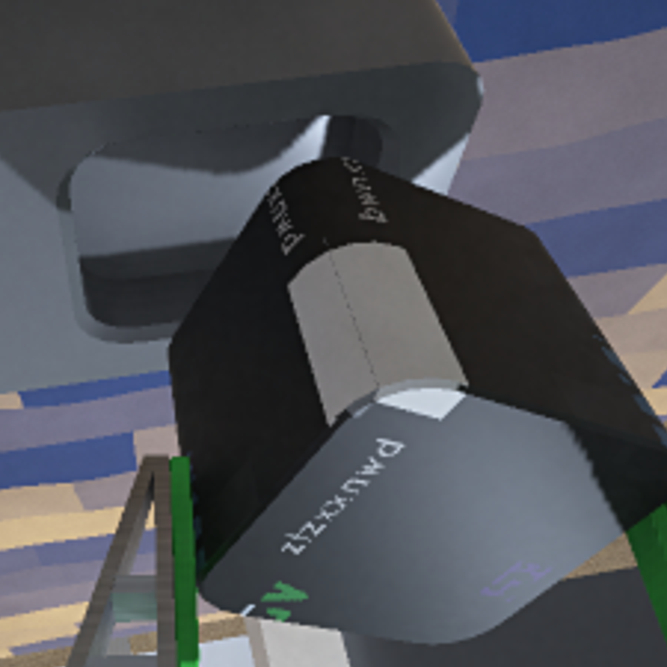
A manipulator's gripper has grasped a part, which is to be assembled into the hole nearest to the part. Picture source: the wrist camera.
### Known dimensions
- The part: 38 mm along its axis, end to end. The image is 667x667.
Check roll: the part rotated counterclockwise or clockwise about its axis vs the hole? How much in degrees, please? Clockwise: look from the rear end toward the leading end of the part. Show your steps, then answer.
Across its leading end, its midline runs from (275, 400) to (439, 195)
Matched to the hole, that would run from (334, 404) to (368, 186)
So it's rolled about 27° clockwise
Final answer: 27 deg clockwise

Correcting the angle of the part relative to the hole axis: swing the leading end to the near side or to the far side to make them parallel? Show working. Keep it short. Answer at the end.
If it were straight, the part would be seen about 59° from end-on
It's seen about 46° from end-on
Its rear end leans 59 - 46 = 13° to the near side, so its leading end points to the far side
Final answer: near side

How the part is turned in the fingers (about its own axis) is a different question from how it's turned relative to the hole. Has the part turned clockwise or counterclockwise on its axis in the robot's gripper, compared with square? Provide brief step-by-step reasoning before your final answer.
Across its leading end, its midline runs from (275, 400) to (439, 195)
Square in the fingers, that would run from (332, 404) to (371, 186)
So it's rolled about 26° clockwise
Final answer: clockwise

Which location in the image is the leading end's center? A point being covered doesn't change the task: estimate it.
(349, 308)

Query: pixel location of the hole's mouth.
(225, 244)

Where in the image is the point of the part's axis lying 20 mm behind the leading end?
(387, 413)

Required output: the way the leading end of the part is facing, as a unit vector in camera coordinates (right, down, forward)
[-0.09, -0.66, 0.74]

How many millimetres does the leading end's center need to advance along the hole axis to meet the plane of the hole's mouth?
14.9 mm

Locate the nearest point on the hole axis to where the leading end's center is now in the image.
(246, 323)

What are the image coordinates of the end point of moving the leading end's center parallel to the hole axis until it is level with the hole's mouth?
(321, 230)
